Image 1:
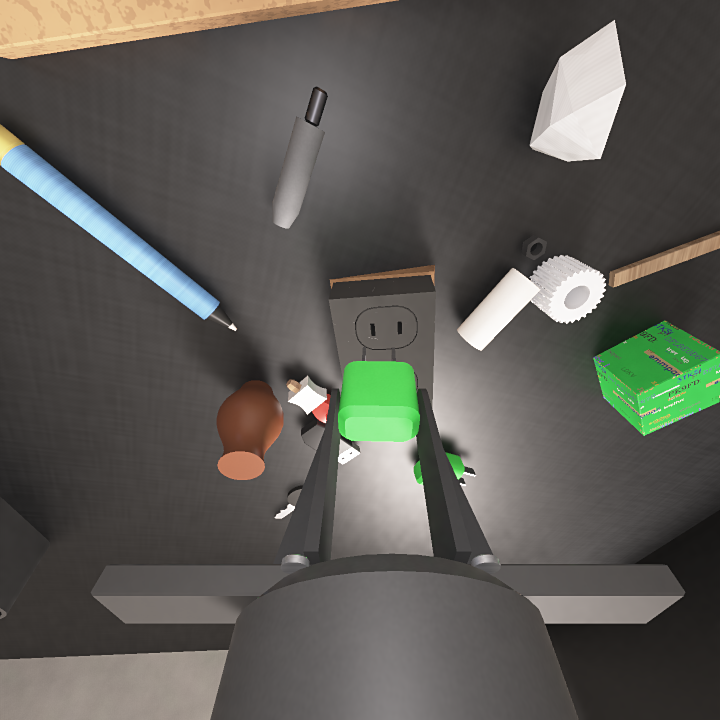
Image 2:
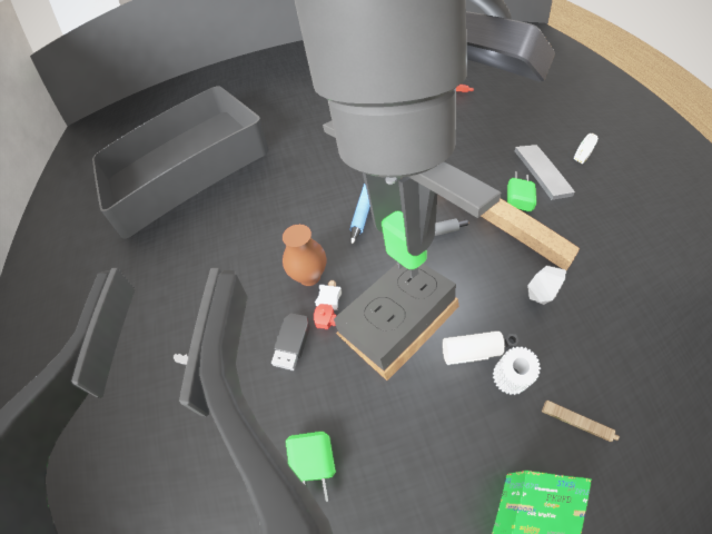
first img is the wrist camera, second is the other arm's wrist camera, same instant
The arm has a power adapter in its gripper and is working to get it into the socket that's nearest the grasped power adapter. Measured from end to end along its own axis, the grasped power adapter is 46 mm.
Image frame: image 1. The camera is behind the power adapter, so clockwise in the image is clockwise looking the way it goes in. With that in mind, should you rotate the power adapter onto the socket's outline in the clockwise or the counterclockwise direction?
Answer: Rotate it in the counterclockwise direction.
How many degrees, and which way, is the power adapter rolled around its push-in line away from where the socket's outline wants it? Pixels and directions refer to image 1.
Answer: 5° clockwise.
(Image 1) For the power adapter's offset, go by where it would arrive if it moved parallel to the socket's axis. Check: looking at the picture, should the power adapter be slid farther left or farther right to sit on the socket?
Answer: Farther right
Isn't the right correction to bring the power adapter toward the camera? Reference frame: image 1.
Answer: Yes
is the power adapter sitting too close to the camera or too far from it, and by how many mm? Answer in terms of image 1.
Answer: too far from the camera, 3.9 mm
